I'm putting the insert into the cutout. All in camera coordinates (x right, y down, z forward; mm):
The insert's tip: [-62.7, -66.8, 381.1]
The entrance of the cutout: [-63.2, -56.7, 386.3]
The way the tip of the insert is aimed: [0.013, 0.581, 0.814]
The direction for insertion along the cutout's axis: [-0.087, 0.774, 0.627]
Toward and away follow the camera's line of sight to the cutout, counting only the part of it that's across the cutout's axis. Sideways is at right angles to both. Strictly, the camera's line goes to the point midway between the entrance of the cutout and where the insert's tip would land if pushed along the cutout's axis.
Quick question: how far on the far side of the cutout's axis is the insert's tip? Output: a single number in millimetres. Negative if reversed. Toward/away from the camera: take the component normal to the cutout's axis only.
2
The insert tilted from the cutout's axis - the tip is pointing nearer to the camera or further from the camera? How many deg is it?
15° further
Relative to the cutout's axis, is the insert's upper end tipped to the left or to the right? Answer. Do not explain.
Left
